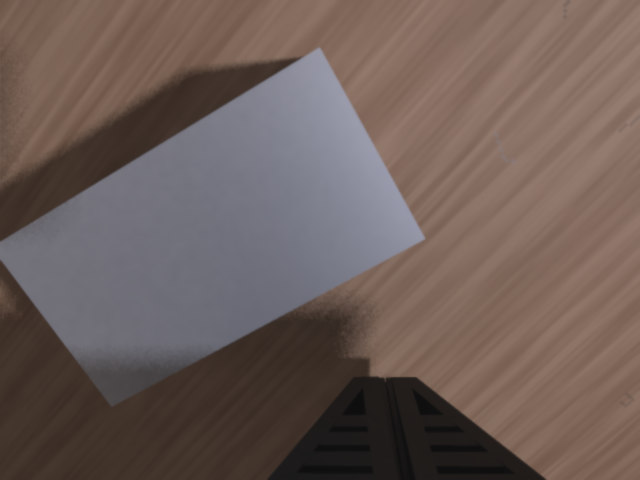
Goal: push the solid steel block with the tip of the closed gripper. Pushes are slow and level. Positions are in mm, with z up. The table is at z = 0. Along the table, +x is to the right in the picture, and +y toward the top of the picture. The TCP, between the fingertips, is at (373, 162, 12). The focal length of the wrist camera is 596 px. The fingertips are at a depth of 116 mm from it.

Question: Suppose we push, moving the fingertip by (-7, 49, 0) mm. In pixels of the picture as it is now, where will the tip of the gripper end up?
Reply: (351, 143)

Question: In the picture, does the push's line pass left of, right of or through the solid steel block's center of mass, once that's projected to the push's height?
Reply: Right of it

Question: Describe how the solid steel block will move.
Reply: It slides, and turns counterclockwise by about 40° (seen from above).
